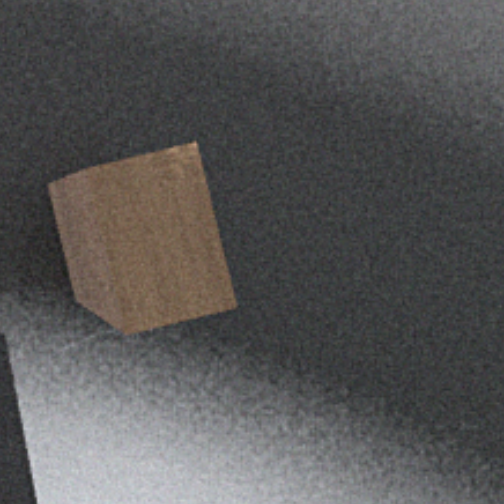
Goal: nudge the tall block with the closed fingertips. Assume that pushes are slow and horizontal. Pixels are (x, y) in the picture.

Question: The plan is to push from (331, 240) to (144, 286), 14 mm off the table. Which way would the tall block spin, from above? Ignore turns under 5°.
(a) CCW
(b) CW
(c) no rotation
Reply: b
